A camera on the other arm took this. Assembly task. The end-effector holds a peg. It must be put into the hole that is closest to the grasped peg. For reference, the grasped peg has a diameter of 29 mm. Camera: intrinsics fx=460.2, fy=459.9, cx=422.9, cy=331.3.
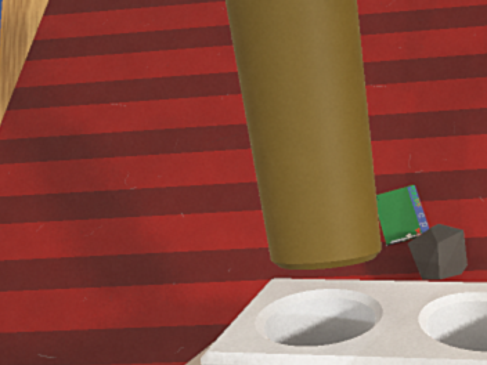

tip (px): (328, 260)
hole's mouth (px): (320, 314)
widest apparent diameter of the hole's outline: 113 px
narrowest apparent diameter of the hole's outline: 49 px
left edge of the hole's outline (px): (262, 320)
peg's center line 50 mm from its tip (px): (299, 48)
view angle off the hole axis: 64°
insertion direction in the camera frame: [0.01, 0.87, 0.49]
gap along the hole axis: 14 mm
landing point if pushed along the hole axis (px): (333, 306)
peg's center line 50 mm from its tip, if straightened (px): (303, 40)
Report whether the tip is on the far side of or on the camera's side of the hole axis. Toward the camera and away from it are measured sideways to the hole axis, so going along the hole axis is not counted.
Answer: far side
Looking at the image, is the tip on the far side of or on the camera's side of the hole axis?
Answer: far side
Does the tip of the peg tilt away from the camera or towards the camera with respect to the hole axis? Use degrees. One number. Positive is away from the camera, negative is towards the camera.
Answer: -11
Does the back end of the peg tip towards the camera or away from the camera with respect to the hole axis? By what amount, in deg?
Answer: away, 11°
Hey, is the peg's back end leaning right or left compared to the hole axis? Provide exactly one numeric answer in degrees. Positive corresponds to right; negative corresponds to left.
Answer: -1
